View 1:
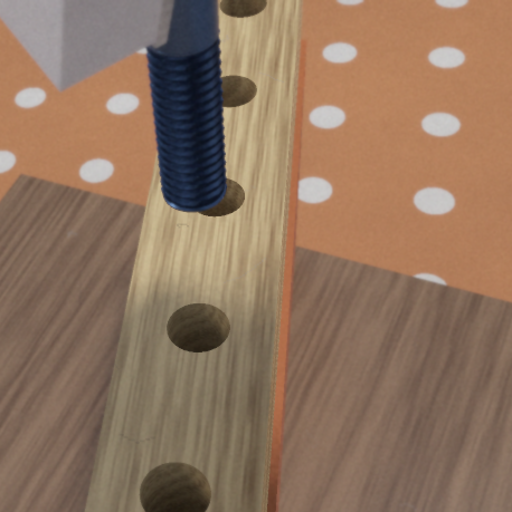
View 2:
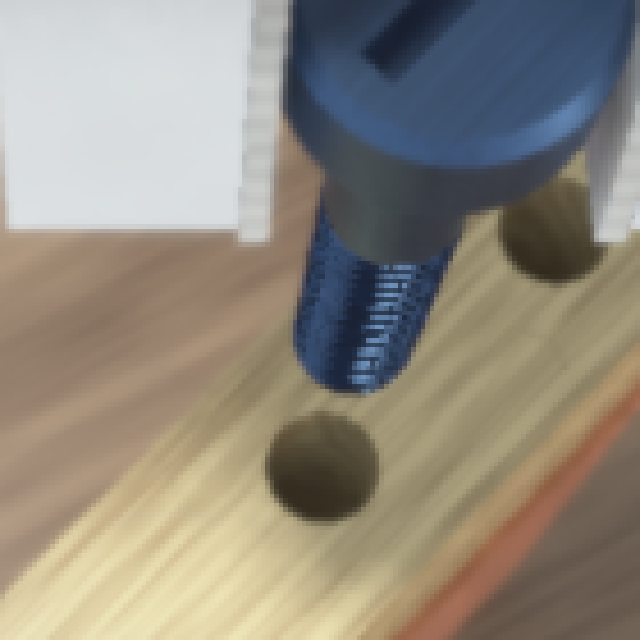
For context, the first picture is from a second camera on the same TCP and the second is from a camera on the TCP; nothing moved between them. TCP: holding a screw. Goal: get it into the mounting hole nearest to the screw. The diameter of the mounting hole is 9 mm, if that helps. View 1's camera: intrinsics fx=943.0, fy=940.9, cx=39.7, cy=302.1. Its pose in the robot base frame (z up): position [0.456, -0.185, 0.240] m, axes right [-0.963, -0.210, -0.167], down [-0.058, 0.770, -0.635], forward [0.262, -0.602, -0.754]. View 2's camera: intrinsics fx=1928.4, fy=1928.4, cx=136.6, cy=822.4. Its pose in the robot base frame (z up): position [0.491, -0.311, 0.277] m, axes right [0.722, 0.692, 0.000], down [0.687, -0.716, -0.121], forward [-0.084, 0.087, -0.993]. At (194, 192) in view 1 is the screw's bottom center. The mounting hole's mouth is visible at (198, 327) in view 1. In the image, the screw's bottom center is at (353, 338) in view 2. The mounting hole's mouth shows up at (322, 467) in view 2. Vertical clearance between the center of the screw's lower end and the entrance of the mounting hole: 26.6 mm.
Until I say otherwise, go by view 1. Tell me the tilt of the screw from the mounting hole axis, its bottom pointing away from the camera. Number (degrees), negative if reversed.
-2
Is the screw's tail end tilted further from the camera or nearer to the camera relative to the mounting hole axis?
Further
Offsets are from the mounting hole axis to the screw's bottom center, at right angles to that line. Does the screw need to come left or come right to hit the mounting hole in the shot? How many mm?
Left, 0.6 mm
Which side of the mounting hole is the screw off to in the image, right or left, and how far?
Right, 0.6 mm
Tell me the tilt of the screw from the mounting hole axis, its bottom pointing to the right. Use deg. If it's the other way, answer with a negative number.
1
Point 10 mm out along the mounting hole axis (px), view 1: (195, 282)
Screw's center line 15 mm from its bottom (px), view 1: (186, 91)
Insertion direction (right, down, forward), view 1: [0.17, 0.64, 0.75]
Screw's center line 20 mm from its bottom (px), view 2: (391, 212)
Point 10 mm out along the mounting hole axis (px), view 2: (335, 425)
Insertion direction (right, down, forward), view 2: [0.00, 0.12, 0.99]
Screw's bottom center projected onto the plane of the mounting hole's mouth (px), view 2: (314, 465)
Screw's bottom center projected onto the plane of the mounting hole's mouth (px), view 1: (202, 326)
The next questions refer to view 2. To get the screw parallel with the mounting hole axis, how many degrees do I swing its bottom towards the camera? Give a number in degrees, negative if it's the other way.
2
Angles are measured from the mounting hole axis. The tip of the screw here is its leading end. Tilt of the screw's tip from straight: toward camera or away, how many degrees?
Away, 2°
